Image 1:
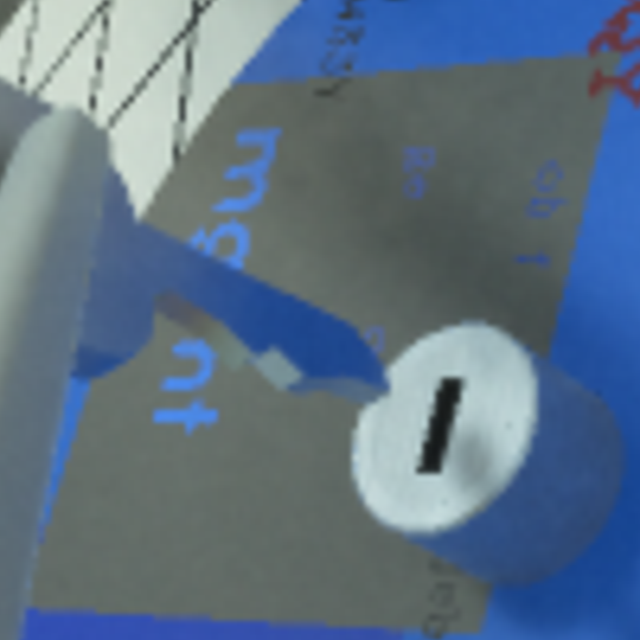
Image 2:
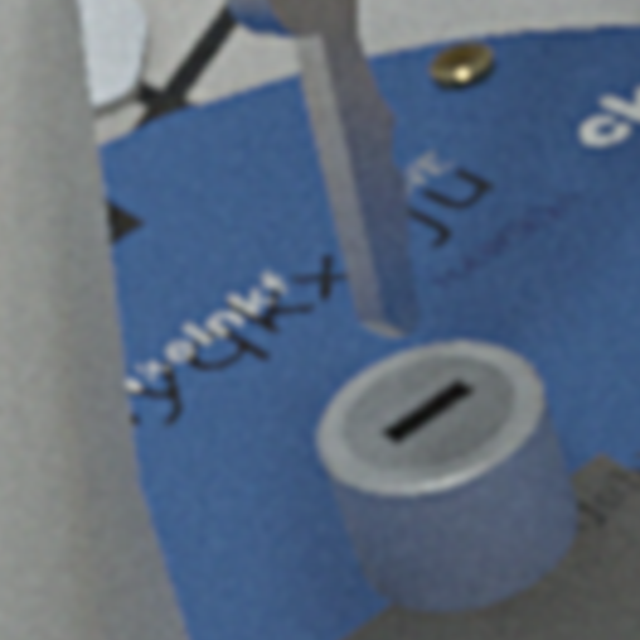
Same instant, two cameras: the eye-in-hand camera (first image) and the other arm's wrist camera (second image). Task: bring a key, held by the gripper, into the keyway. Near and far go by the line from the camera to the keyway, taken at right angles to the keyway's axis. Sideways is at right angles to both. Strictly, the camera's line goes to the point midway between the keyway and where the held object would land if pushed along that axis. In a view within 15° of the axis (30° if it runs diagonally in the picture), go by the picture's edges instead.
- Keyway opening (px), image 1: [440, 426]
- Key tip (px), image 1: [376, 386]
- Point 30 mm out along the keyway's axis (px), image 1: [189, 268]
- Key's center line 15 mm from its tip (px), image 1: [246, 325]
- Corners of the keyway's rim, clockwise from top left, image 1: [440, 379], [465, 379], [441, 473], [416, 473]
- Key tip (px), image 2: [401, 328]
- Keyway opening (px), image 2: [428, 412]
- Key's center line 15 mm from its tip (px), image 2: [363, 156]
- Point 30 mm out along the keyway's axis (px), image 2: [322, 88]
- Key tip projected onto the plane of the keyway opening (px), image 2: [428, 411]
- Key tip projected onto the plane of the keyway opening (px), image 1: [440, 426]
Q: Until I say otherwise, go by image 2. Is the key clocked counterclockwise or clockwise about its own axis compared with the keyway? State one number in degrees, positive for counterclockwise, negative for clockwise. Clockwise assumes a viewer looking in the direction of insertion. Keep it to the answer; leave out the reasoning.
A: 29
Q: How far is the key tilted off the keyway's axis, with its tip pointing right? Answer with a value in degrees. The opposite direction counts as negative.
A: -5
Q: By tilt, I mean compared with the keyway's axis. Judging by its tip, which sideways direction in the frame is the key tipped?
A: Left
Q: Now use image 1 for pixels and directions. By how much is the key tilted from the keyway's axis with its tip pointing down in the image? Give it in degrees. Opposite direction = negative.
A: -5
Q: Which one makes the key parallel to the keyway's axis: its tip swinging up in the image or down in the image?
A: Down
